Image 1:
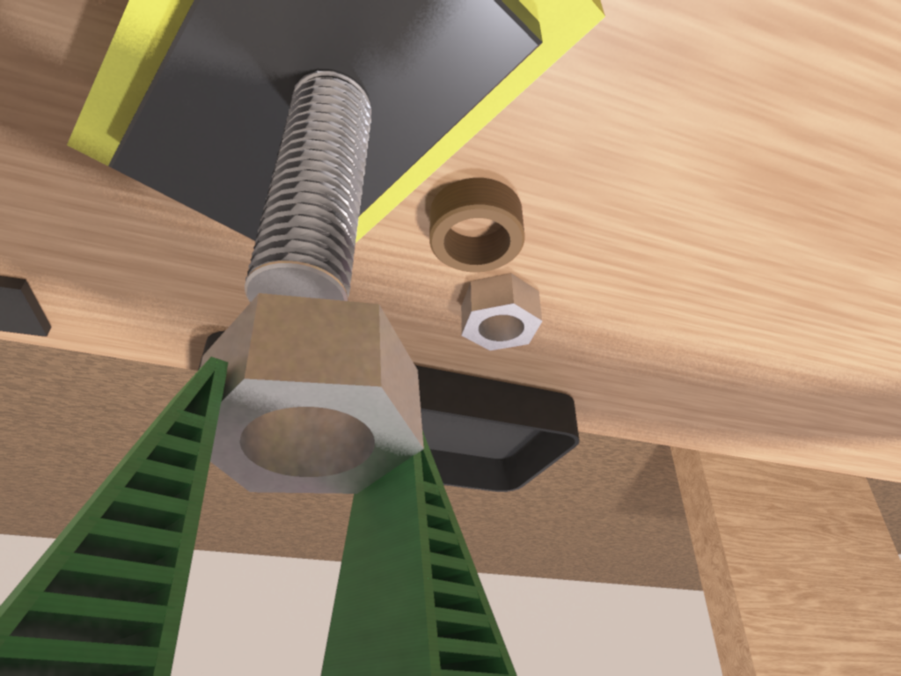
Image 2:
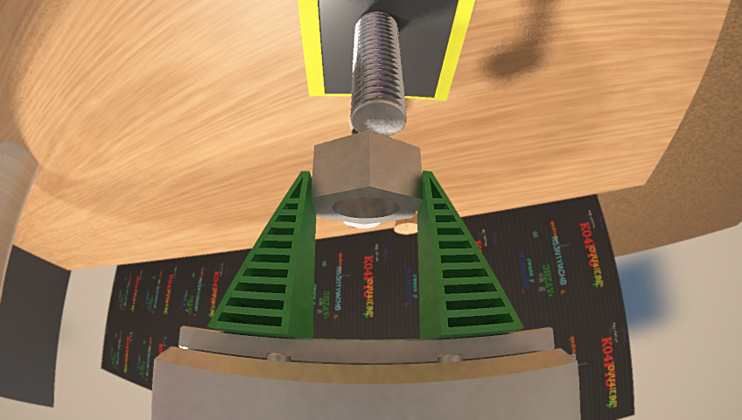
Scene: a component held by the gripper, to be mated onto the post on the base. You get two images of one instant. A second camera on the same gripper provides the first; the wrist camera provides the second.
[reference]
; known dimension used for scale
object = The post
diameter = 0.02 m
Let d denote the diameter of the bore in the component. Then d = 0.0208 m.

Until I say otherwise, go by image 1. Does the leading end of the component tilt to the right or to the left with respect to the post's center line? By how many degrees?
left, 3°

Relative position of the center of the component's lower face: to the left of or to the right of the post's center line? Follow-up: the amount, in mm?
right, 5 mm

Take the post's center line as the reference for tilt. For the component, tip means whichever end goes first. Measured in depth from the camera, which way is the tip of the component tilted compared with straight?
Away from the camera
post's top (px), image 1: (296, 299)
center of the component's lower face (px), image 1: (314, 361)
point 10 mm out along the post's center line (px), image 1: (288, 342)
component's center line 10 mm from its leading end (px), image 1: (311, 408)
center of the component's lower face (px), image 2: (366, 159)
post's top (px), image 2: (378, 121)
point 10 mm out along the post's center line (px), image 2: (379, 143)
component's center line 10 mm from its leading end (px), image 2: (366, 187)
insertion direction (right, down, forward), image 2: [0.00, -0.89, 0.45]
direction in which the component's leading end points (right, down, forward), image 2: [-0.01, -0.95, 0.31]
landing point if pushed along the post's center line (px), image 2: (366, 127)
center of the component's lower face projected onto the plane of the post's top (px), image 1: (324, 300)

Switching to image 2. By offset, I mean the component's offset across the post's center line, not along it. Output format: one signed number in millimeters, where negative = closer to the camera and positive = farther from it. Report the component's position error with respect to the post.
3
